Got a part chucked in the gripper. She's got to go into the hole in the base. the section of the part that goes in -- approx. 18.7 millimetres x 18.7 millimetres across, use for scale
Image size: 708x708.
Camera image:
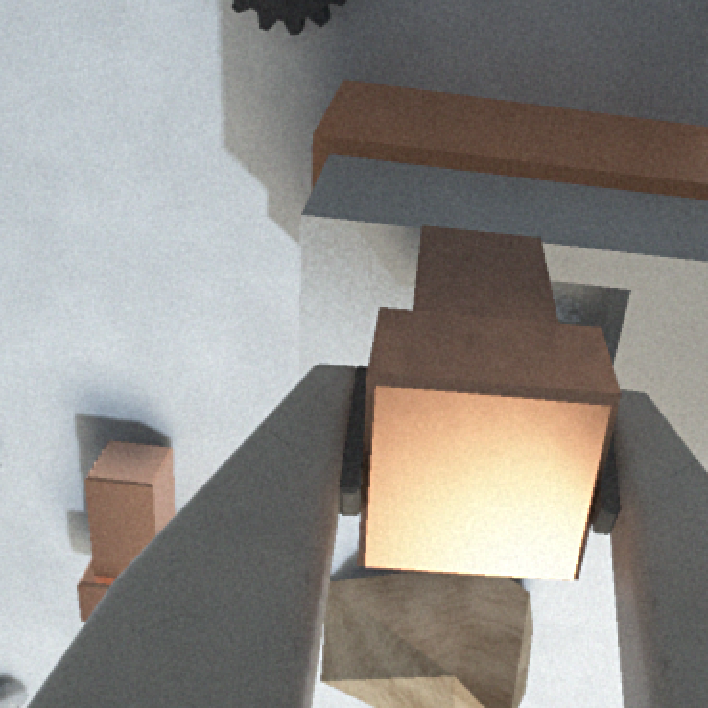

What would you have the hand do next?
Shift the part 13.6 mm to the right and 15.6 mm away from the viewer. Then slide it straight in.
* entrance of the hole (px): (560, 336)
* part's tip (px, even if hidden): (475, 284)
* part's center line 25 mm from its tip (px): (477, 358)
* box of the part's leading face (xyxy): [418, 228, 535, 335]
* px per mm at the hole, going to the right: 5.6
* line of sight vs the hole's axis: 29°
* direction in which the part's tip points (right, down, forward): [-0.03, -0.52, 0.85]
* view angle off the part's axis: 24°
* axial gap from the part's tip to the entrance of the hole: 8.0 mm
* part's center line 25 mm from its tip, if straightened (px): (475, 361)
